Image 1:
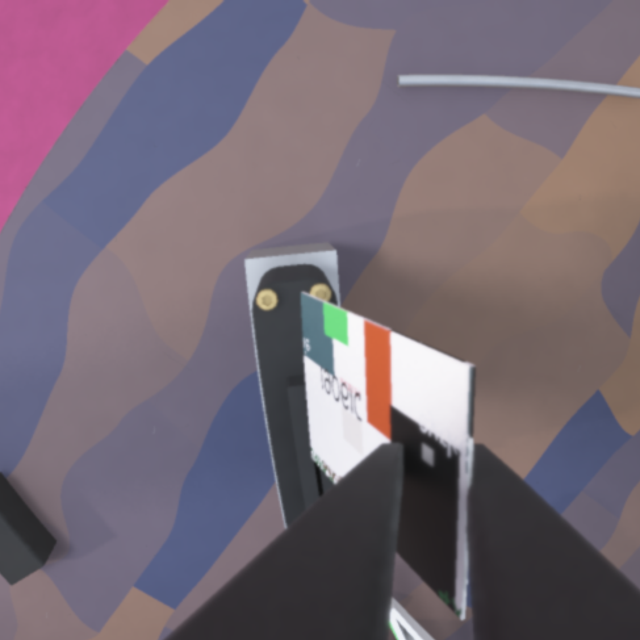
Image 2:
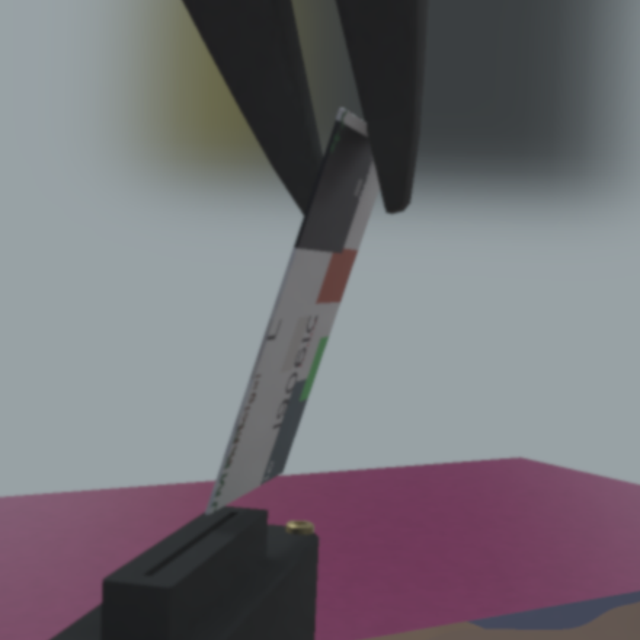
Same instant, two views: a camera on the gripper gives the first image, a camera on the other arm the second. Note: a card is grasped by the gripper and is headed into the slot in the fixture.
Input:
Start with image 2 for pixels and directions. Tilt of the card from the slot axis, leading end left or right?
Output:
Left
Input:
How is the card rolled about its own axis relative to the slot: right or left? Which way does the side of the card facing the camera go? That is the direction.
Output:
Left
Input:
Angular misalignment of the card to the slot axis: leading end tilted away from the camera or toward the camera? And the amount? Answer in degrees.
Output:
5 deg away
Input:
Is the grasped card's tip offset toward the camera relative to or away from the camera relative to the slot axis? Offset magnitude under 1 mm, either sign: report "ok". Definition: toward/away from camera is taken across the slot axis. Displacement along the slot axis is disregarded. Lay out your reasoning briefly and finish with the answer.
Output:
Image 2: leading end at [247, 491], slot at [196, 540]
Image 1: leading end at [306, 378], slot at [318, 475]
Let g be the gap along the axis, d the offset away from image 2's camera, and s the offset to the right in image 2
s ≈ 10.3 mm
In image 2 it looks 10.9 mm out along the axis: 0.97 g + 0.24 d - 0.01 s = 10.9
In image 1 it looks -29.9 mm out along the axis: 0.48 g - 0.84 d - 0.24 s = -29.9
Solving: g = 2.9 mm, d = 34.3 mm
So: Away
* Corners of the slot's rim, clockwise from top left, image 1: [305, 402], [311, 402], [330, 539], [326, 539]
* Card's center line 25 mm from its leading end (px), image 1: [337, 404]
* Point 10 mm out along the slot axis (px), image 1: [320, 490]
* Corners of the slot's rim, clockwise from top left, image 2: [143, 574], [230, 512], [238, 513], [152, 575]
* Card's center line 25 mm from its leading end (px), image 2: [282, 387]
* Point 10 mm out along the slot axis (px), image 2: [198, 489]
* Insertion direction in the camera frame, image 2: [-0.04, 1.00, 0.03]
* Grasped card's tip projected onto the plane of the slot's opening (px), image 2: [247, 504]
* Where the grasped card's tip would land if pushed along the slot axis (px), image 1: [306, 375]
